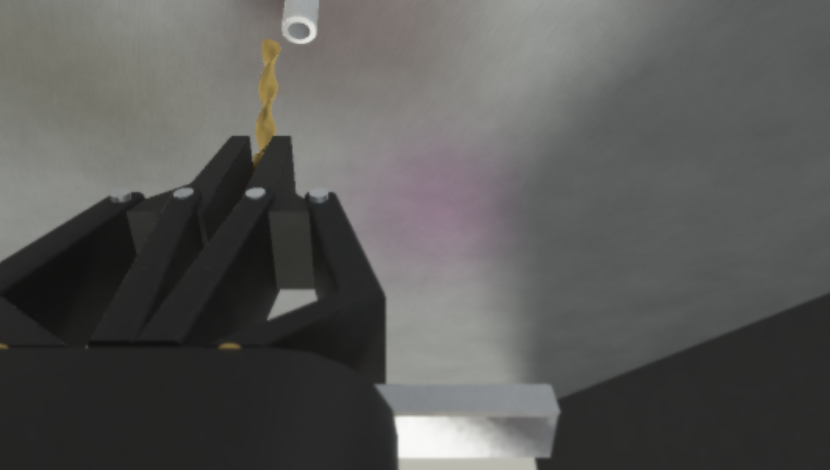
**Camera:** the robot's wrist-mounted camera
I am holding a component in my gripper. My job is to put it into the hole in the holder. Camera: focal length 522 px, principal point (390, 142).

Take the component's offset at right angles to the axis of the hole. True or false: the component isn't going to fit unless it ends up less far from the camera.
True

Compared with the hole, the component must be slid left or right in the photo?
Right

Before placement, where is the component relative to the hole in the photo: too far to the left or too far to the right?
It's too far to the left.

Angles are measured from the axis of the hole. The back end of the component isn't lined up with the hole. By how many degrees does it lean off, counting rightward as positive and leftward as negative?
+3°

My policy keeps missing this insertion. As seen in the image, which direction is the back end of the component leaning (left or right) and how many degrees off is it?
Right, 3 degrees

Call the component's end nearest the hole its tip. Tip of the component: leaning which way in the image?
Left

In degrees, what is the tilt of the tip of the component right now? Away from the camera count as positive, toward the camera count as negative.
-11°

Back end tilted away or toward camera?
away

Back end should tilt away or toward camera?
toward
